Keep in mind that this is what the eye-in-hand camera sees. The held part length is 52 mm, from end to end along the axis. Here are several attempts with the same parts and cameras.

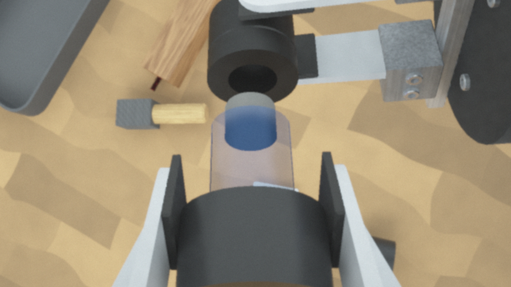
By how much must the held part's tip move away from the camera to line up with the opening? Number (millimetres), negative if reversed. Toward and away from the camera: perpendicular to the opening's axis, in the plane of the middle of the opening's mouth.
1.4
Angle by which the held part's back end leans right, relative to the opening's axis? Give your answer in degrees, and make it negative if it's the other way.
0
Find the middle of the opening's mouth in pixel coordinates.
(252, 80)

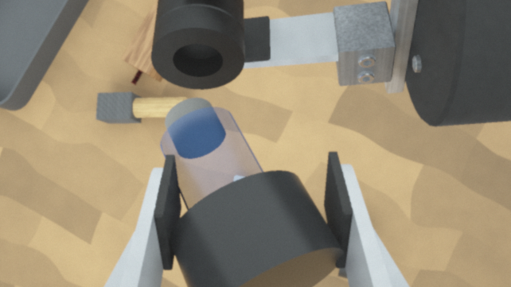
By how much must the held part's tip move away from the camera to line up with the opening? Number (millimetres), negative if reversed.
-5.1
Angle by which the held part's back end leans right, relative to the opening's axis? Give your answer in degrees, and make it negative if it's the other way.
24
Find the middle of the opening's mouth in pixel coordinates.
(198, 61)

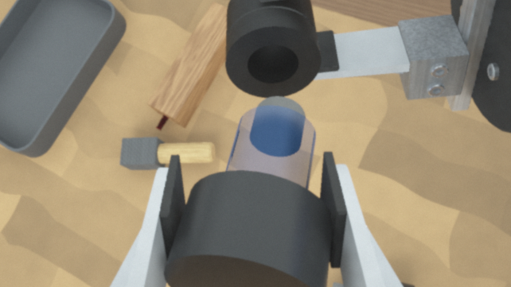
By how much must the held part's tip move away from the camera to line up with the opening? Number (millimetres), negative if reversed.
-9.3
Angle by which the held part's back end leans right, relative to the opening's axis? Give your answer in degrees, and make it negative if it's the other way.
-12
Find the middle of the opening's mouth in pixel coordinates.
(272, 64)

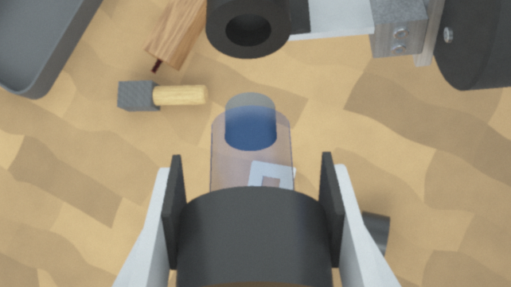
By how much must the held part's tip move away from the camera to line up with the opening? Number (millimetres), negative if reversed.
0.0
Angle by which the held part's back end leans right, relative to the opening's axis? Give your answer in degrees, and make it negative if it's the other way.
0
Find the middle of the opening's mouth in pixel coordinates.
(248, 30)

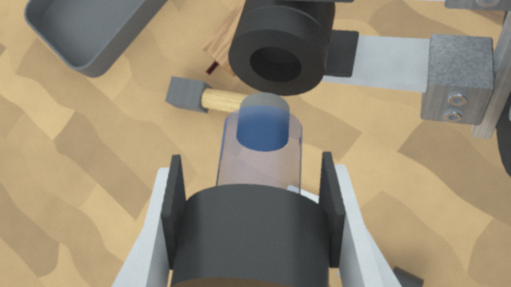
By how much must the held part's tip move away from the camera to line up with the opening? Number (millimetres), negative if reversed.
-8.1
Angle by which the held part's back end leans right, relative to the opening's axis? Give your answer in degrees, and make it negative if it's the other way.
8
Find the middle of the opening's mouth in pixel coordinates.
(275, 65)

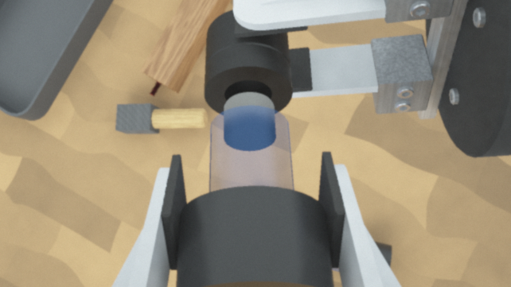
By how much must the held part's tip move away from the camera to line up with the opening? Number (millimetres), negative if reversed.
7.5
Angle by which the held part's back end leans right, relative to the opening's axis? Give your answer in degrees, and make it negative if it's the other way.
0
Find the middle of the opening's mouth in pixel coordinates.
(248, 95)
